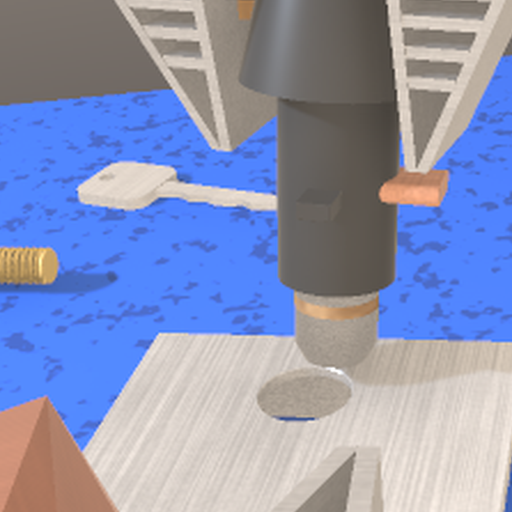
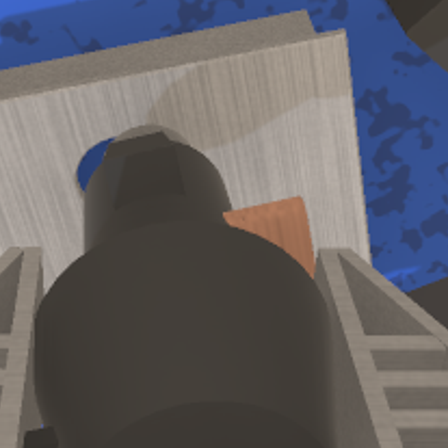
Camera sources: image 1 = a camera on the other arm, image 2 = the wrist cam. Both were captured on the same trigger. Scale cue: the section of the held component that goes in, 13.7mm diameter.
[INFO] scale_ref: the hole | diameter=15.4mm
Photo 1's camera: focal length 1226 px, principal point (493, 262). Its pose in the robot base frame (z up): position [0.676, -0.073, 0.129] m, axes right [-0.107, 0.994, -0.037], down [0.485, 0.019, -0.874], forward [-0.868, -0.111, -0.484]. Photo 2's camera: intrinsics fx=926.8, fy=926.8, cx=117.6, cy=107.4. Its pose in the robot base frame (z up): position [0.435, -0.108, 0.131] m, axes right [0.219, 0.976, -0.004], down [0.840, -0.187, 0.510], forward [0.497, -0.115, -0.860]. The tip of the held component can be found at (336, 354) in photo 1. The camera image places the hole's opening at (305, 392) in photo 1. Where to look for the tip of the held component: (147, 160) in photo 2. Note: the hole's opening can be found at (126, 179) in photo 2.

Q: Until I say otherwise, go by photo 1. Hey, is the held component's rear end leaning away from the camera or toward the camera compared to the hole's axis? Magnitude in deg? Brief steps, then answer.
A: If it were straight, the held component would be seen about 57° from end-on
It's seen about 64° from end-on
Its rear end leans 64 - 57 = 7° away from the camera, so its tip points toward the camera
So: Away, 7 deg
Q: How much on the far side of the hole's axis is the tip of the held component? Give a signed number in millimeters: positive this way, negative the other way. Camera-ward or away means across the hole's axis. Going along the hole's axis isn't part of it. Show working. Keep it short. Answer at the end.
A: Photo 1: tip at (336, 354), hole at (305, 392)
Photo 2: tip at (147, 160), hole at (126, 179)
Let g be the gap along the axis, d the offset away from photo 1's camera, and s the offset to the right in photo 1
s ≈ 5.8 mm
In photo 1 it looks 5.6 mm out along the axis: 0.83 g + 0.56 d - 0.01 s = 5.6
In photo 2 it looks -2.8 mm out along the axis: 0.57 g - 0.71 d - 0.4 s = -2.8
Solving: g = 4.1 mm, d = 4.0 mm
So: +4.0
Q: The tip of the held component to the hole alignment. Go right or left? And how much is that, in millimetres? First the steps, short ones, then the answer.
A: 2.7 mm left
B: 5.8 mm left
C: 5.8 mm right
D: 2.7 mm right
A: Tip at (336, 354), hole at (305, 392)
Gap along the axis ≈ 4.1 mm
Pushed straight in, it lands at (338, 374)
Its miss has a component of 35.1 px right
Scale that way ≈ 6.09 px/mm
Offset = 35.1 / 6.09 = 5.8 mm
So: B
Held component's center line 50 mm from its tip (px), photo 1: (339, 55)
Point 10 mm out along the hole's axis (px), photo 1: (298, 341)
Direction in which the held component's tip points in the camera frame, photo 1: [-0.06, 0.93, 0.36]
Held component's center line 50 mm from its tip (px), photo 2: (184, 379)
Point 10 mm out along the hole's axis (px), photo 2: (126, 219)
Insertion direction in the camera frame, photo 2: [0.00, -0.51, 0.86]
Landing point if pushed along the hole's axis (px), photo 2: (146, 144)
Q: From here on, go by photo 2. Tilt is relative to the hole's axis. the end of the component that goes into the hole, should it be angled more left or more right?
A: right
